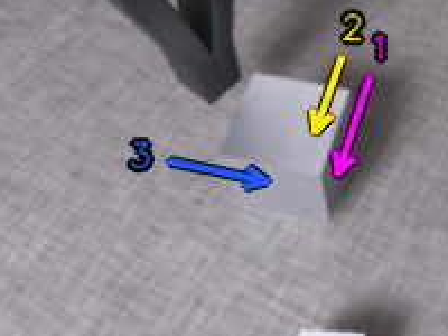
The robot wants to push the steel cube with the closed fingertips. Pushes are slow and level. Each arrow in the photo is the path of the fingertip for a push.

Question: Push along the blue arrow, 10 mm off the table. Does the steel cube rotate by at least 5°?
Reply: Yes
